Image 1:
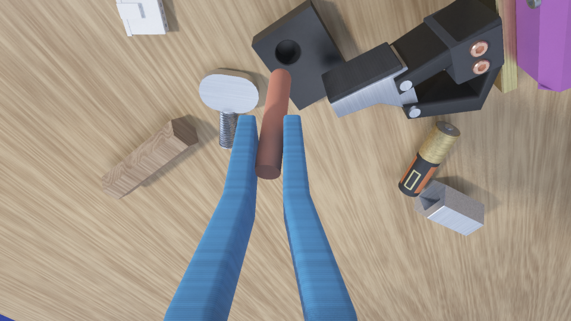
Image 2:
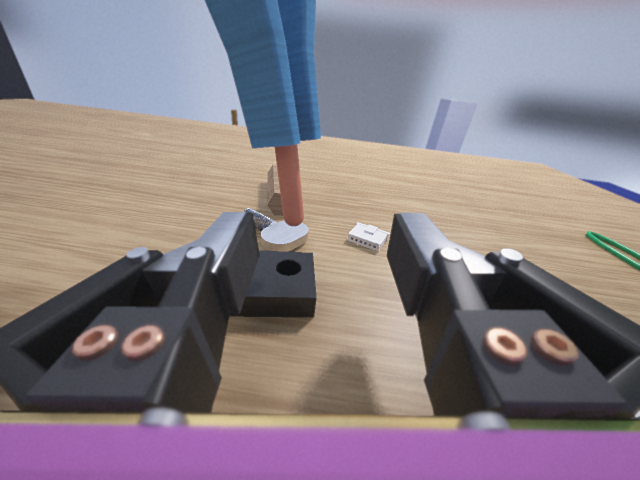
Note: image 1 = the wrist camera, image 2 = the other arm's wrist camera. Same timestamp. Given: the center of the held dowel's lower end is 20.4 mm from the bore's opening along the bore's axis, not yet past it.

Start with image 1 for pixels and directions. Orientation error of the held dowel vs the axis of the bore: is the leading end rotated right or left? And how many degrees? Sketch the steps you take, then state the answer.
Leading end at (281, 72)
30 mm back along its center line: (273, 128)
If it were straight, that would be at (279, 113)
The difference has a component of 6.5 px left
At about 2.9 px/mm, that's 6.5 / 2.9 = 2.2 mm
Its back end leans asin(2.2 / 30) = 4° that way, so its leading end points right
=> Right, 4 degrees
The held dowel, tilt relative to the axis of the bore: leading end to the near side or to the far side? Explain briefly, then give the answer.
If it were straight, the held dowel would be seen about 26° from end-on
It's seen about 40° from end-on
Its back end leans 40 - 26 = 14° to the far side, so its leading end points to the near side
=> Near side
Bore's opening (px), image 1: (288, 53)
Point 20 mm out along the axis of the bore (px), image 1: (288, 73)
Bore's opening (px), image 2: (288, 266)
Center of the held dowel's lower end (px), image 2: (294, 225)
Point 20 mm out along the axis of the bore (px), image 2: (290, 229)
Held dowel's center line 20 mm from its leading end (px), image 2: (289, 177)
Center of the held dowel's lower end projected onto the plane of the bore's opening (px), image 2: (292, 264)
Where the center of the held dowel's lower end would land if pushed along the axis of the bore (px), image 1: (282, 52)
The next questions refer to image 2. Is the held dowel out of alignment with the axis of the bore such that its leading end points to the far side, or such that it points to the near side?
Near side
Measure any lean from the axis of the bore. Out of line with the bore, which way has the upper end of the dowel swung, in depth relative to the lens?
Away from the lens
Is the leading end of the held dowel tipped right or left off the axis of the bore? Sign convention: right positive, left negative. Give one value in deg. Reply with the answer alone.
9
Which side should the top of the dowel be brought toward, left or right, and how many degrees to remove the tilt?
Right, 9°
